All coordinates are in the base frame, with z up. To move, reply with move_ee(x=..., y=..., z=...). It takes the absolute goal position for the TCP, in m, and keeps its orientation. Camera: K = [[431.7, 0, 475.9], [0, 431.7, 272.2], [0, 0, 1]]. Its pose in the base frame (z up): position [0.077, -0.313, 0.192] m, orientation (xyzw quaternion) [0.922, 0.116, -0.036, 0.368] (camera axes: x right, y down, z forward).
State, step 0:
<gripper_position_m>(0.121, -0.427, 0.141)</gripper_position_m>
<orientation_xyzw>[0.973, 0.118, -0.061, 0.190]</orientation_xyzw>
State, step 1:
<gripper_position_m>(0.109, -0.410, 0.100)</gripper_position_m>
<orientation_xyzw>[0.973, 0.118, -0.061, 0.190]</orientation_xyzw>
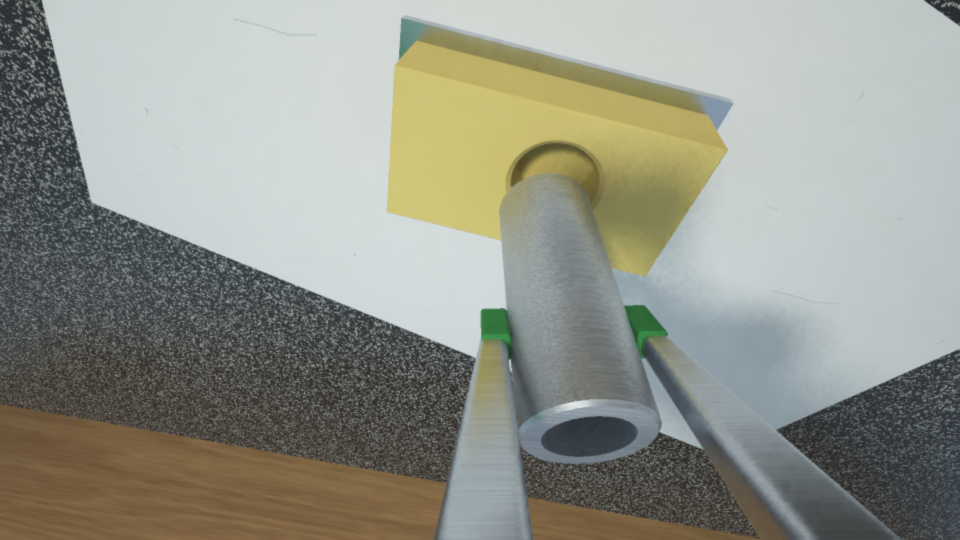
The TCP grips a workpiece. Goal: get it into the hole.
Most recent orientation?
[0.973, 0.118, -0.061, 0.190]
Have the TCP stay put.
move_ee(x=0.109, y=-0.410, z=0.100)
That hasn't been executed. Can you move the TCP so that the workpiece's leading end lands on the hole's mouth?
move_ee(x=0.112, y=-0.407, z=0.086)
